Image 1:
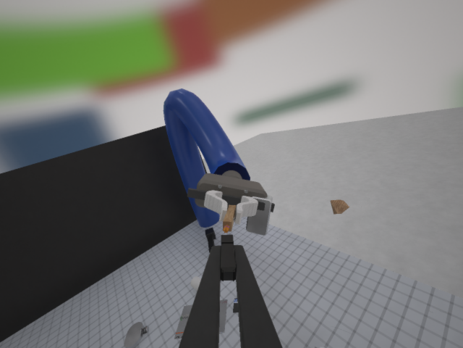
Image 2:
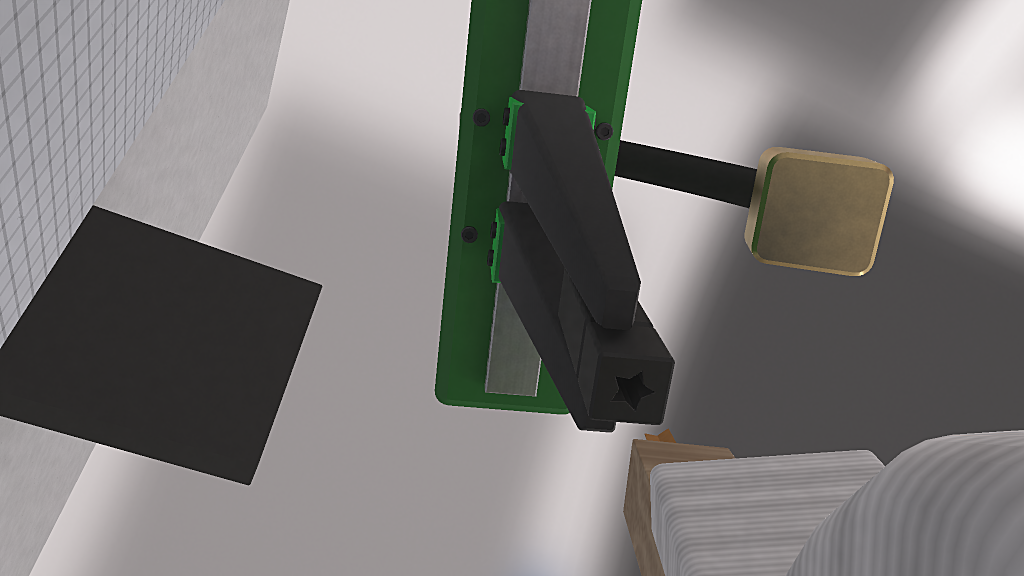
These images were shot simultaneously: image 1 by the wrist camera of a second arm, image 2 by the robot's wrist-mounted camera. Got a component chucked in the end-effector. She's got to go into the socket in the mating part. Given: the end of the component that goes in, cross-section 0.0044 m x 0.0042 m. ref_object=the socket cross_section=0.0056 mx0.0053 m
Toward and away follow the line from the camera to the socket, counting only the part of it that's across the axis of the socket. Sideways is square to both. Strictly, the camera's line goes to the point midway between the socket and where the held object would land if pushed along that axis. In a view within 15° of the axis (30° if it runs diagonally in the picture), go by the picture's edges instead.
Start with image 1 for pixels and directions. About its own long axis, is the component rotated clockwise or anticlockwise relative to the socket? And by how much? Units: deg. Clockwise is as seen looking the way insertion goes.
anticlockwise, 1°
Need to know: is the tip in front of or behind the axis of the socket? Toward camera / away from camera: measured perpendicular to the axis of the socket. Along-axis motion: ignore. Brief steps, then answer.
Image 1: tip at (225, 231), socket at (227, 239)
Image 2: tip at (658, 445), socket at (631, 390)
Let g be the gap along the axis, d the offset away from image 1's camera, and s the offset to the right in image 1
s ≈ -1.0 mm
In image 1 it looks 7.0 mm out along the axis: 0.54 g - 0.84 d = 7.0
In image 2 it looks 0.3 mm across the axis (right is positive): -0.85 d + 0.52 s = 0.3
Solving: g = 11.5 mm, d = -1.0 mm
=> in front
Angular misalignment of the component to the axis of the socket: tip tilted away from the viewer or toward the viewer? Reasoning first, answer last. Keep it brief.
Tip at (225, 231)
50 mm back along its center line: (231, 211)
If it were straight, that would be at (225, 207)
The difference has a component of 3.4 px away from the viewer
At about 0.83 px/mm, that's 3.4 / 0.83 = 4.1 mm
Its tail end leans asin(4.1 / 50) = 5° that way, so its tip points toward the viewer
=> toward
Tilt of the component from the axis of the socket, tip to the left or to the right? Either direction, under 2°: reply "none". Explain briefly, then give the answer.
Tip at (225, 231)
50 mm back along its center line: (231, 211)
If it were straight, that would be at (225, 207)
The difference has a component of 6.6 px to the right
At about 0.89 px/mm, that's 6.6 / 0.89 = 7.4 mm
Its tail end leans asin(7.4 / 50) = 9° that way, so its tip points to the left
=> left
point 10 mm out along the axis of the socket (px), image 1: (226, 233)
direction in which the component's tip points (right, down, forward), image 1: [-0.11, 0.15, -0.98]
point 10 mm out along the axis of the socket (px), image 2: (649, 430)
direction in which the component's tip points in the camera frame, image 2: [0.01, -0.17, 0.99]
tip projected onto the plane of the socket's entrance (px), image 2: (637, 398)
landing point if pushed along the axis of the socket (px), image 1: (225, 238)
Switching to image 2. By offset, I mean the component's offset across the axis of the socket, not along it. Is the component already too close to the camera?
No
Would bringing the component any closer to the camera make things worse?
No
